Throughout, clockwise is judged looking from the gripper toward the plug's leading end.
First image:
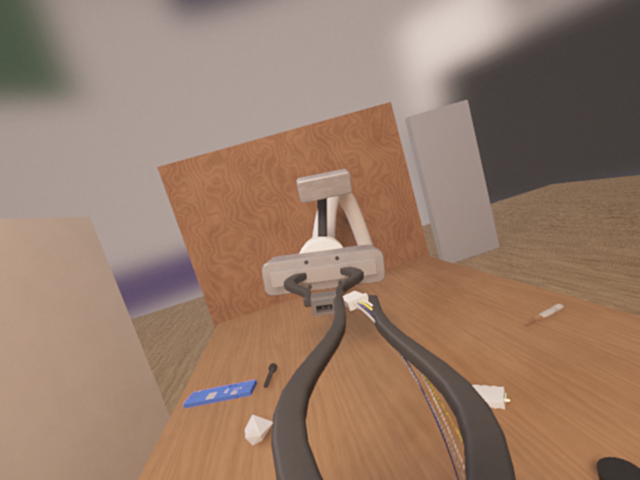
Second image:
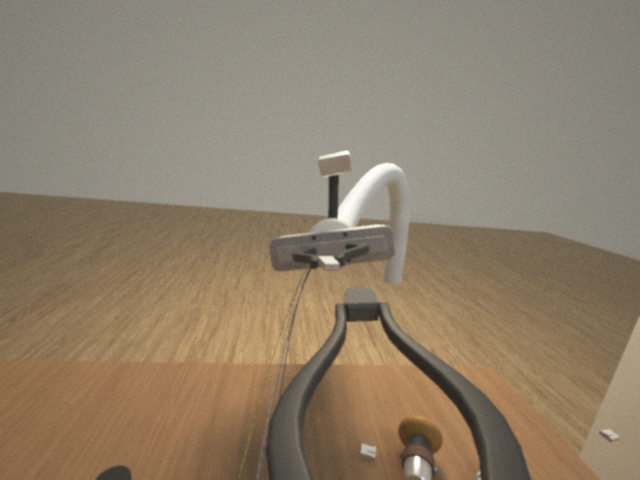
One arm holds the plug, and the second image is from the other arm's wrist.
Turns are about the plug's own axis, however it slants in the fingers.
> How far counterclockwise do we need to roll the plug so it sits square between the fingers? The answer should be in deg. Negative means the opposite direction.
-16

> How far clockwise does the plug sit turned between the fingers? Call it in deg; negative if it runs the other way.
-16

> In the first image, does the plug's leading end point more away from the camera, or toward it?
away
